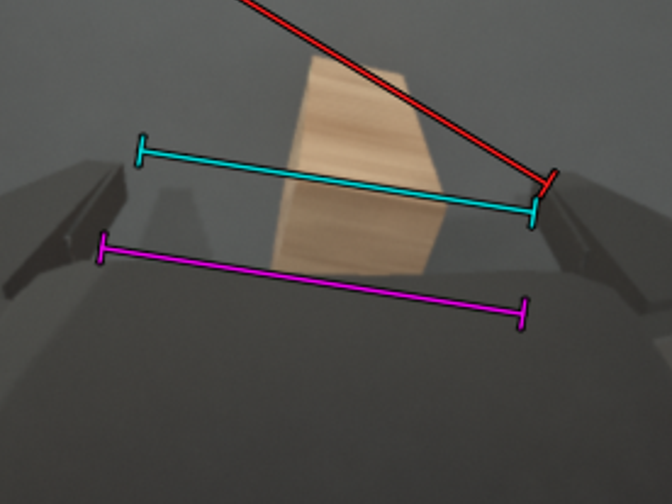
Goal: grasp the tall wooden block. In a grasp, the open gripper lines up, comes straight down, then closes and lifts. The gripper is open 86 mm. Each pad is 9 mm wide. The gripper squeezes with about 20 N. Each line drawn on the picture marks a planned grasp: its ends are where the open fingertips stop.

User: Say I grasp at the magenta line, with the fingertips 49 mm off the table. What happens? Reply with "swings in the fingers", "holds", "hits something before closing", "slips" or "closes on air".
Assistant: holds
